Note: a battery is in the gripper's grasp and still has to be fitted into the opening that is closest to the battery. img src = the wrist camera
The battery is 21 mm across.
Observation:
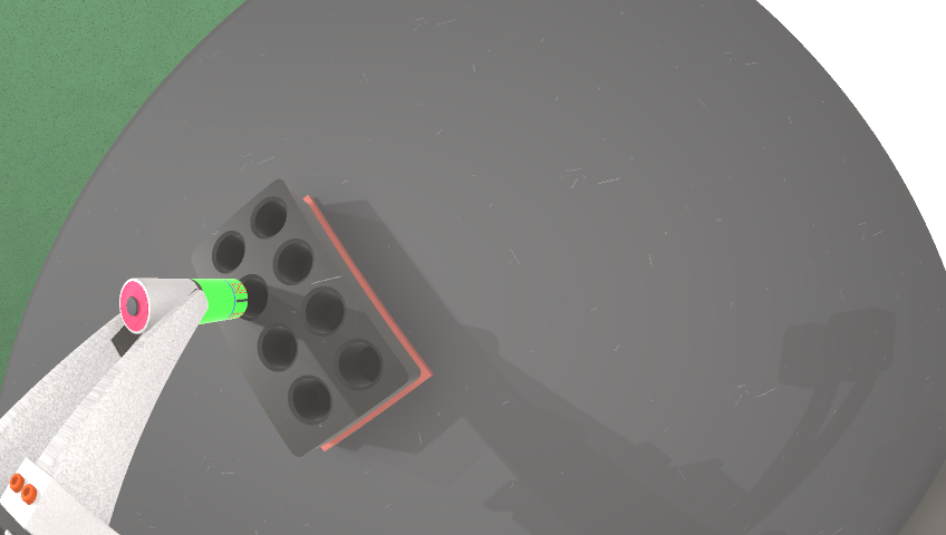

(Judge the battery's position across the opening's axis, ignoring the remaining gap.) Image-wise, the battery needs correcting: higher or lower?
Higher
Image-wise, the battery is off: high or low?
Low
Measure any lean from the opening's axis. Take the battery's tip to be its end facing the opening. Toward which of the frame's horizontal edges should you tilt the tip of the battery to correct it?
Toward the bottom edge
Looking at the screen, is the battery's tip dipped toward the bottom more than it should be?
No
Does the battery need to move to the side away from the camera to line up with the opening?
No
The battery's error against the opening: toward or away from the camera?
Away
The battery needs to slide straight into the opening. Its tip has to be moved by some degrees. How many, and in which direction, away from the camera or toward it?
2.1 degrees, toward the camera.
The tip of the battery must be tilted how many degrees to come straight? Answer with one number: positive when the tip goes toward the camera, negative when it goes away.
+2.1°
